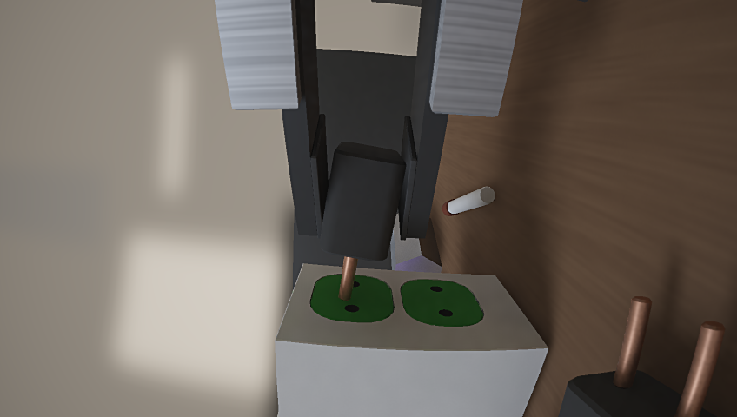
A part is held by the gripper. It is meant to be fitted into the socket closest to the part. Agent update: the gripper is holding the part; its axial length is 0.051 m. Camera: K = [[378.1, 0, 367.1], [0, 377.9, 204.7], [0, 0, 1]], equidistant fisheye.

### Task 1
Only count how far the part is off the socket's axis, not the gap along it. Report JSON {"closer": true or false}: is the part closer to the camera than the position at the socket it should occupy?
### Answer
{"closer": false}
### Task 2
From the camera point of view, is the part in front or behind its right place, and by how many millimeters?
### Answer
Behind, 3.3 mm
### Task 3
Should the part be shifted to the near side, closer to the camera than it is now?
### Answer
Yes
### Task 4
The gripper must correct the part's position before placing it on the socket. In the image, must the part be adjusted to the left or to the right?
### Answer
To the right
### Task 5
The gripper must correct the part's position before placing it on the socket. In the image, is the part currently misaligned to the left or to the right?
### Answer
To the left
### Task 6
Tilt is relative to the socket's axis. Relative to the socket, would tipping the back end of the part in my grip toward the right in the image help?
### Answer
No
